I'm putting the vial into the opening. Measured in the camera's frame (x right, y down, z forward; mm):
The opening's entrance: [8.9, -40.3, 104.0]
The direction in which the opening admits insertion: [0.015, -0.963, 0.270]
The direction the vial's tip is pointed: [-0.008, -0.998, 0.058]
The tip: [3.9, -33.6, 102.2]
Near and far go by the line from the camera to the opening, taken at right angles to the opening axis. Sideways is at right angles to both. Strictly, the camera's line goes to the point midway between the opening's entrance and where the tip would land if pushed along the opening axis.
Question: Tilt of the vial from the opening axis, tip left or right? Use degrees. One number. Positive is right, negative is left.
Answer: -0.6

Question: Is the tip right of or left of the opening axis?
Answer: Left

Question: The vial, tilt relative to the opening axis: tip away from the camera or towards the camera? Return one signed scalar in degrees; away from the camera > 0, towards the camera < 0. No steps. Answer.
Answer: -12.4
